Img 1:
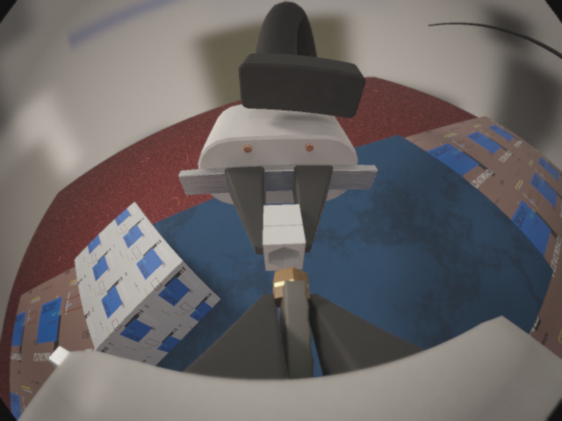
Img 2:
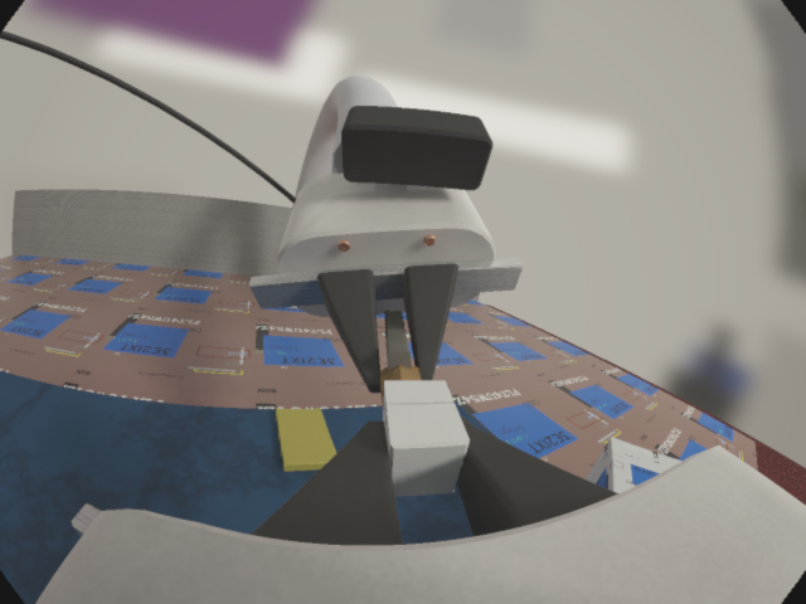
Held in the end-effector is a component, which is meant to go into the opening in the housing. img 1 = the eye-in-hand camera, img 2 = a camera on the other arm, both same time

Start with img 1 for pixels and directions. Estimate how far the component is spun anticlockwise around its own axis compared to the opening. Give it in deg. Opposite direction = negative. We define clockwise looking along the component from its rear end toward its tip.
-6
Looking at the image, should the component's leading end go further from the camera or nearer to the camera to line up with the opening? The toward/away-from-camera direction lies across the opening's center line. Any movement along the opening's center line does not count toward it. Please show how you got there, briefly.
Img 1: tip at [289, 276], opening at [284, 258]
Img 2: tip at [402, 399], opening at [412, 407]
Let g be the gap along the axis, d the offset away from img 1's camera, and s the offset to the right in img 1
s ≈ 1.7 mm
In img 1 it looks 7.6 mm out along the axis: 0.81 g + 0.59 d - 0.01 s = 7.6
In img 2 it looks 3.3 mm out along the axis: 0.63 g - 0.74 d + 0.23 s = 3.3
Solving: g = 7.6 mm, d = 2.5 mm
=> nearer
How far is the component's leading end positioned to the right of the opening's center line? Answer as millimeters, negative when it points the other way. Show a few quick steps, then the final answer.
Tip at [289, 276], opening at [284, 258]
Gap along the axis ≈ 7.6 mm
Pushed straight in, it lands at [288, 261]
Its miss has a component of 4.2 px to the right
Scale that way ≈ 2.41 px/mm
Offset = 4.2 / 2.41 = 1.7 mm
=> +1.7
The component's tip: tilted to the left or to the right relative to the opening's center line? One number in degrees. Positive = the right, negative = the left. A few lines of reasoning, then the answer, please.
Tip at [289, 276]
30 mm back along its center line: [293, 350]
If it were straight, that would be at [295, 350]
The difference has a component of 2.5 px to the left
At about 3.06 px/mm, that's 2.5 / 3.06 = 0.8 mm
Its rear end leans asin(0.8 / 30) = 2° that way, so its tip points to the right
=> +2
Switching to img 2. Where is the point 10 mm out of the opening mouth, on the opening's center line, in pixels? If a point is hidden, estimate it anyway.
[408, 387]
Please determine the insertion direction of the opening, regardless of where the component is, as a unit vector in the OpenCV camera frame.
[0.10, 0.31, -0.94]
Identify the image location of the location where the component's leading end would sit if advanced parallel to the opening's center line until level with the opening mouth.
[405, 414]
